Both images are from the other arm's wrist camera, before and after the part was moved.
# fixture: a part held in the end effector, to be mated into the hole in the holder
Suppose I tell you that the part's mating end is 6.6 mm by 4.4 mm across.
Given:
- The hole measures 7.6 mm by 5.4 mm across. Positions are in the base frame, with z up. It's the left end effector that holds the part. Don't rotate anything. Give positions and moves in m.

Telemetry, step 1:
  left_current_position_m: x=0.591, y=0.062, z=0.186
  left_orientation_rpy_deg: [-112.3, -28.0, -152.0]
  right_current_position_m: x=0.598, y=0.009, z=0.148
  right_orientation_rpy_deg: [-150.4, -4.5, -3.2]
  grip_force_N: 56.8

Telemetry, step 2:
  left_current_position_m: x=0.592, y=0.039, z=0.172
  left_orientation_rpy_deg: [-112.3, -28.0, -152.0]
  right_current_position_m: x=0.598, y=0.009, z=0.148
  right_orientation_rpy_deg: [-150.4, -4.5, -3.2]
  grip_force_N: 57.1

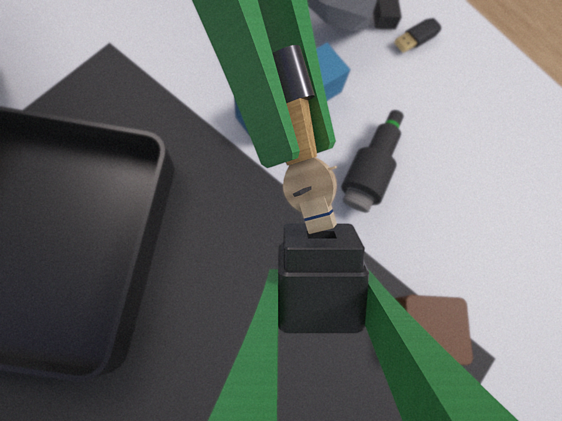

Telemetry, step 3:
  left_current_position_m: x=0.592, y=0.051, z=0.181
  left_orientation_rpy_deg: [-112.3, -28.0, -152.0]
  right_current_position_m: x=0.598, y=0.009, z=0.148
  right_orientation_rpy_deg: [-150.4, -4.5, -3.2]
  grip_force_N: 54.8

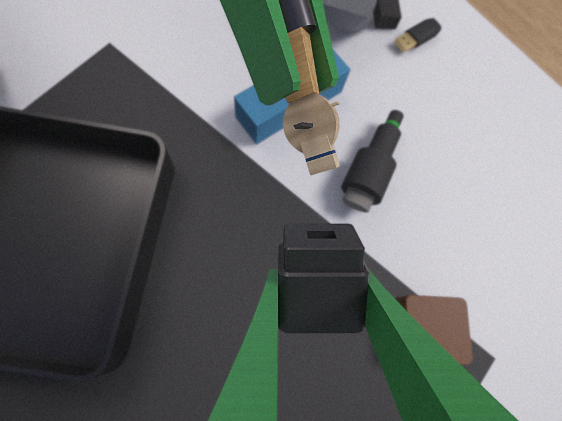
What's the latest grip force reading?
54.8 N
